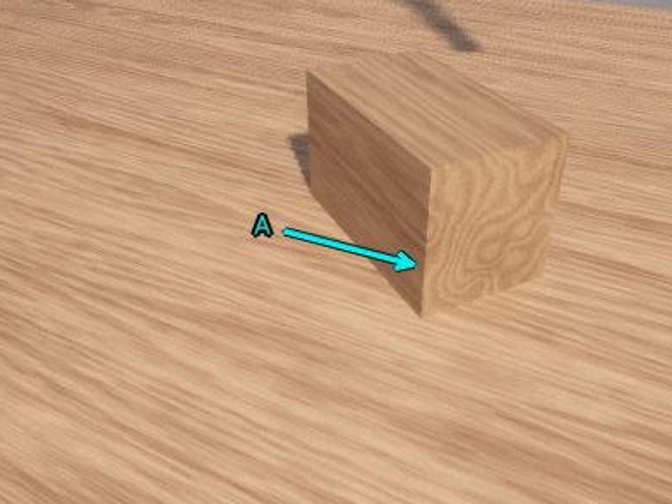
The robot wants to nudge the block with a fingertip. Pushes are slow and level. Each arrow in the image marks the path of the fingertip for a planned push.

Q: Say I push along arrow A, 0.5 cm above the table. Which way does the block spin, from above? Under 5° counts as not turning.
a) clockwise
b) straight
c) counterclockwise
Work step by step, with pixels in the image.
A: The push goes from (286, 231) to (411, 264).
In the image, it goes mostly right.
The center of mass is at (419, 169). Projected to the push's height, it's at (416, 217).
The push's line passes below the center of mass.
Pushing right, below the center of mass, turns it counterclockwise.
Answer: c
